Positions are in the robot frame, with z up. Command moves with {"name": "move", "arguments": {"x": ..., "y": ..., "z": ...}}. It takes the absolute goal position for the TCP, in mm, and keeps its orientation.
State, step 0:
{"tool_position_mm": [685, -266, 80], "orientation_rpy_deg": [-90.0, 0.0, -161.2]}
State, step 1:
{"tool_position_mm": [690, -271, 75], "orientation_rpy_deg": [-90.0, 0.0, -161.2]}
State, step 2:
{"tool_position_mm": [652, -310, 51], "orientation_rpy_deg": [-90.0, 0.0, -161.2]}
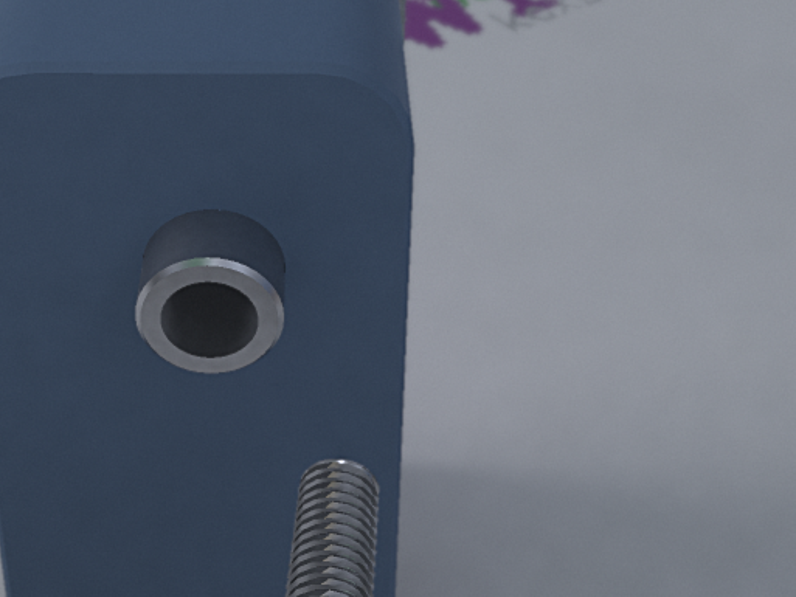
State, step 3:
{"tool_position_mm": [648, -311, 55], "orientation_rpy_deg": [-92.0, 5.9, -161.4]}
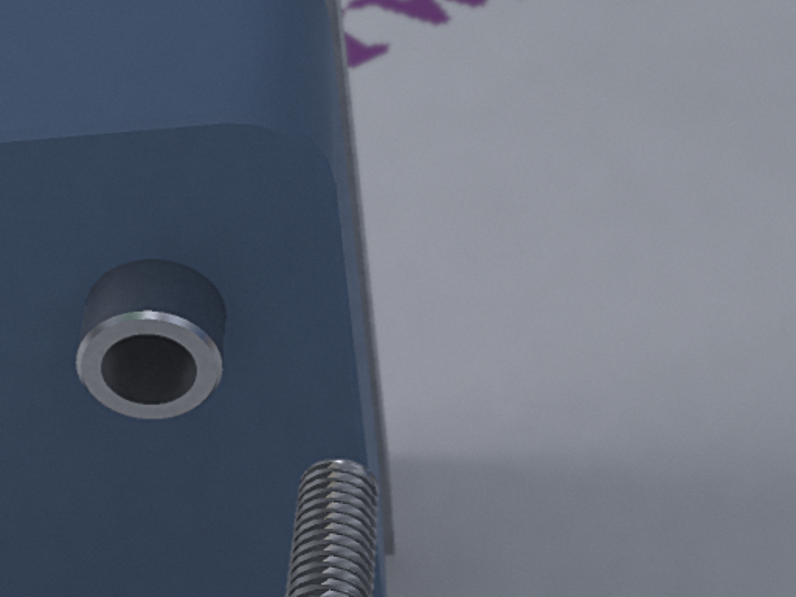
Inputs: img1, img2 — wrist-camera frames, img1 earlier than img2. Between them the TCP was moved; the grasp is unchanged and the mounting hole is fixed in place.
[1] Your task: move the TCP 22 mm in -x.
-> {"name": "move", "arguments": {"x": 626, "y": -311, "z": 55}}
